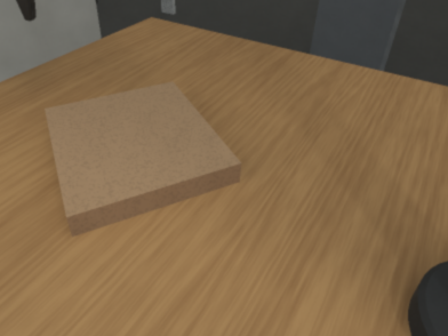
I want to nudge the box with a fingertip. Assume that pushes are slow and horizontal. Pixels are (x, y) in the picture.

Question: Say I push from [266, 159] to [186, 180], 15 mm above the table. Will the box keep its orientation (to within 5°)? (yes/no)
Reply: no
